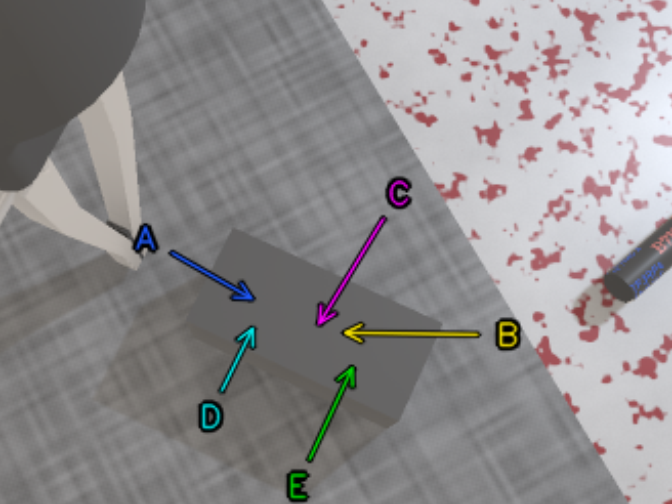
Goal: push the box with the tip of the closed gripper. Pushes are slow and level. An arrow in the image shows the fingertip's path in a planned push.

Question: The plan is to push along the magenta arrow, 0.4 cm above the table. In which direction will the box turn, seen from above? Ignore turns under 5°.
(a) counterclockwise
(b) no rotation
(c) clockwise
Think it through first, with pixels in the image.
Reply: The push goes from [383, 218] to [319, 323].
In the image, it goes mostly down.
The center of mass is at [312, 331]. Projected to the push's height, it's at [310, 337].
The push's line passes through the center of mass.
Pushing down, through the center of mass, slides it with almost no turn.
Answer: b
